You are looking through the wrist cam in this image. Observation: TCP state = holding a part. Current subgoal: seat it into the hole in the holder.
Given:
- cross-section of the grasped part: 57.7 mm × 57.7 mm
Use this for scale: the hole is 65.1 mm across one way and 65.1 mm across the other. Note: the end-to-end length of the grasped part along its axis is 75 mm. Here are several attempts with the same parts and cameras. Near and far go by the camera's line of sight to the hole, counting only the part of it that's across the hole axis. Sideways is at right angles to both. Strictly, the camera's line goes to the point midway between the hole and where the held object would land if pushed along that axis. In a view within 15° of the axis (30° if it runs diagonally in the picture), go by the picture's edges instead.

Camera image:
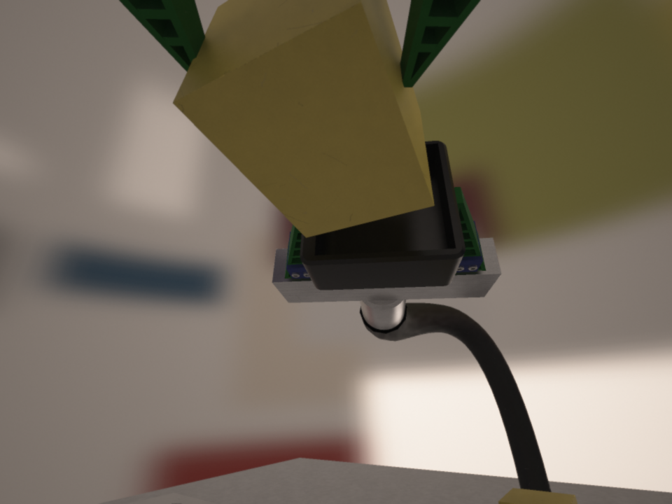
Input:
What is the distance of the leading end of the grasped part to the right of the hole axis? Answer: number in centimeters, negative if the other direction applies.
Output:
-0.7

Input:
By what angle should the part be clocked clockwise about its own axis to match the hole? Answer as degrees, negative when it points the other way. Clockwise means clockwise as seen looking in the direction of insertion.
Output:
0

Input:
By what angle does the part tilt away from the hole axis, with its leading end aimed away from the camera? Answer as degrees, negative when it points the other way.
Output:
-4
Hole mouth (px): (380,195)
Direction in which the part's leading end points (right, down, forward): [0.44, 0.48, 0.76]

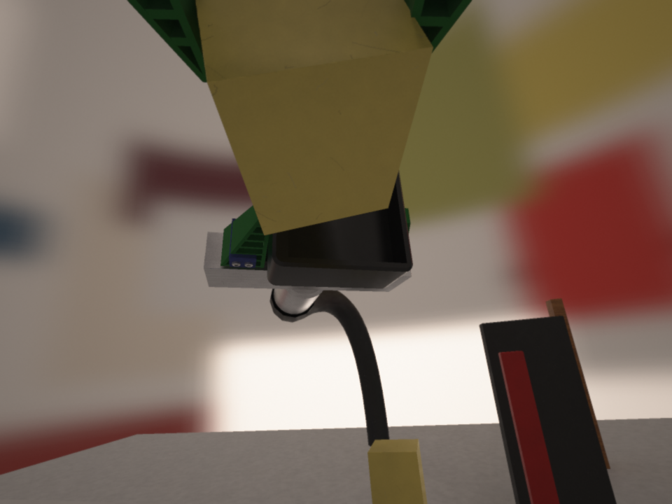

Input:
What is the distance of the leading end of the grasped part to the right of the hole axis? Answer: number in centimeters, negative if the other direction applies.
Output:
-2.3

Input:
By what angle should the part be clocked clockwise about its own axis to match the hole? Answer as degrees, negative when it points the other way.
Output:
12
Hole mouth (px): (346,206)
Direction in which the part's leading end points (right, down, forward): [-0.01, 0.44, 0.90]

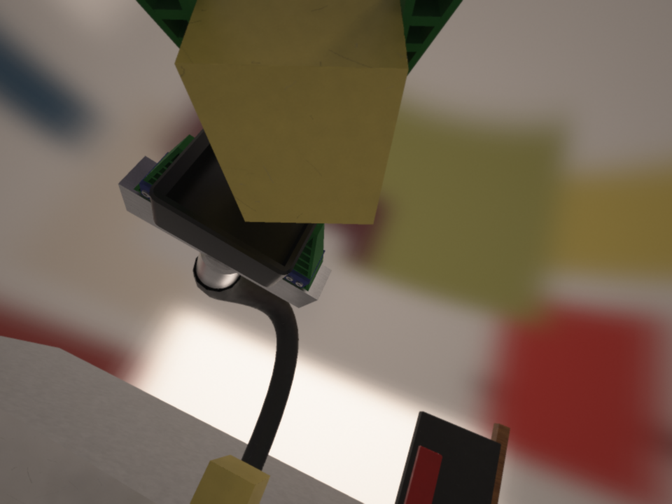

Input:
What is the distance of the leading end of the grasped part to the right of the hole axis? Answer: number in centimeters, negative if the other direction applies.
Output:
1.9

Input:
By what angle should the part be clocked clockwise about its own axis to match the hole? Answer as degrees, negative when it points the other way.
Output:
22
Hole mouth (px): (260,185)
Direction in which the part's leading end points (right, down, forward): [-0.01, 0.44, 0.90]
